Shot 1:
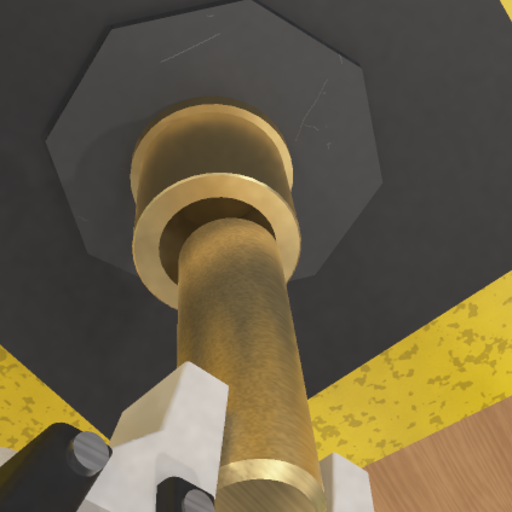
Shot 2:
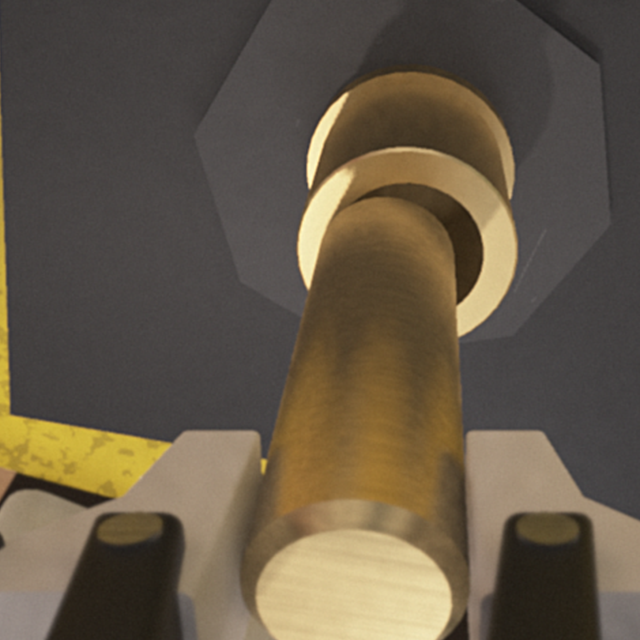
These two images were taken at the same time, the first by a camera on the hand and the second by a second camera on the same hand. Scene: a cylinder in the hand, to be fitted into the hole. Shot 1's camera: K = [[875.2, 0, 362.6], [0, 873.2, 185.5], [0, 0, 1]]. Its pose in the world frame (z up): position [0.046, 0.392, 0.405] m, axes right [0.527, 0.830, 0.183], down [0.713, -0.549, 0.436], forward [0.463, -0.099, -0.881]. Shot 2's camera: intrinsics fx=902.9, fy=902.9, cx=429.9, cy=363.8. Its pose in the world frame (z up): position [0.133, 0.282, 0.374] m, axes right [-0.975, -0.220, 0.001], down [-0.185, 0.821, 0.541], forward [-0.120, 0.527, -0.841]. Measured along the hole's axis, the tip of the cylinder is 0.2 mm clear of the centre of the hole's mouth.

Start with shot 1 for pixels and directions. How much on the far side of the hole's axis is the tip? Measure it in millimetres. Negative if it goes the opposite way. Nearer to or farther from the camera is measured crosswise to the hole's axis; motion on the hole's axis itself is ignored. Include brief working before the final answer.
Shot 1: tip at (229, 257), hole at (218, 248)
Shot 2: tip at (386, 256), hole at (407, 255)
Let g be the gap along the axis, d the offset away from shot 1's camera, and s the offset to the right in shot 1
s ≈ 2.2 mm
In shot 1 it looks 2.1 mm out along the axis: 0.5 g + 0.87 d - 0.01 s = 2.1
In shot 2 it looks 0.2 mm out along the axis: 0.44 g - 0.6 d + 0.67 s = 0.2
Solving: g = 0.2 mm, d = 2.3 mm
Final answer: 2.3
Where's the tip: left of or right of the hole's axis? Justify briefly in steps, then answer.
Tip at (229, 257), hole at (218, 248)
Gap along the axis ≈ 0.2 mm
Pushed straight in, it lands at (229, 257)
Its miss has a component of 10.7 px right
Scale that way ≈ 4.95 px/mm
Offset = 10.7 / 4.95 = 2.2 mm
Final answer: right
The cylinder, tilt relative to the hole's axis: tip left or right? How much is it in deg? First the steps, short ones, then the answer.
Tip at (229, 257)
50 mm back along its center line: (244, 423)
If it were straight, that would be at (245, 421)
The difference has a component of 1.9 px left
At about 6.54 px/mm, that's 1.9 / 6.54 = 0.3 mm
Its back end leans asin(0.3 / 50) = 0° that way
Final answer: 0°
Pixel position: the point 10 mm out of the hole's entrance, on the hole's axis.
(220, 274)
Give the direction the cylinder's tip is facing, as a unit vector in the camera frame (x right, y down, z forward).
[-0.18, -0.44, 0.88]
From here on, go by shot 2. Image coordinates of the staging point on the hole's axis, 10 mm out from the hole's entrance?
(405, 286)
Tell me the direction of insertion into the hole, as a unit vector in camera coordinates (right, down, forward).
[0.00, -0.54, 0.84]
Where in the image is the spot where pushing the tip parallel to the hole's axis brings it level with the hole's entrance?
(386, 255)
